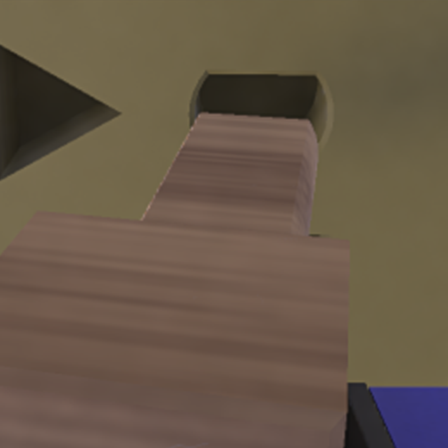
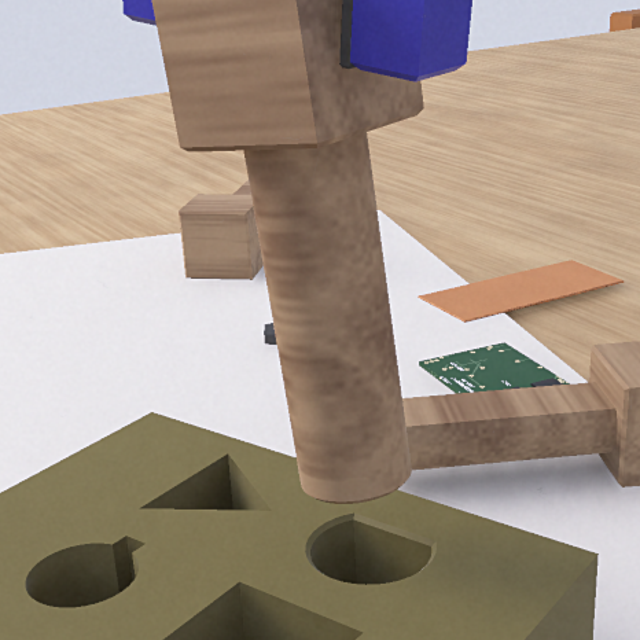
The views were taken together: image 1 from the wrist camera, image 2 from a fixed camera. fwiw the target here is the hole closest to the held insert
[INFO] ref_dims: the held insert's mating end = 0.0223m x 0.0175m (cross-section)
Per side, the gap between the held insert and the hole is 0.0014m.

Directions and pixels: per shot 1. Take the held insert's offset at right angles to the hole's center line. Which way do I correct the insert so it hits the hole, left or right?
right
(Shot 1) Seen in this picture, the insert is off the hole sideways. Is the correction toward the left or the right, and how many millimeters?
Toward the right, 1.9 mm
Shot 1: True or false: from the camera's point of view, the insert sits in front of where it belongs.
False
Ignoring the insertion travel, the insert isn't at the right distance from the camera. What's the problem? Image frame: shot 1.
It's too far from the camera.
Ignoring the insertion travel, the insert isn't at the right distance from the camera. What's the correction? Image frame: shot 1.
Bring it closer to the camera.
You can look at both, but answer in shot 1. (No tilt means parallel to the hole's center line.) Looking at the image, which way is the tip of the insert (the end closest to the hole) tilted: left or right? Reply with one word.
right
